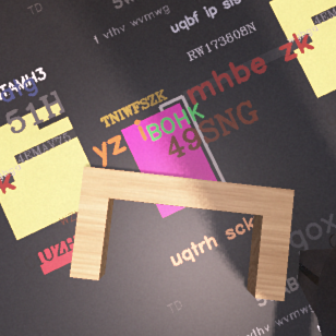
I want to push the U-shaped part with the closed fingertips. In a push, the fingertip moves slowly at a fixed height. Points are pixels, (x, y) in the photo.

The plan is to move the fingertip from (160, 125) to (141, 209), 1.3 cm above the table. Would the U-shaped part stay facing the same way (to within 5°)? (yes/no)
no
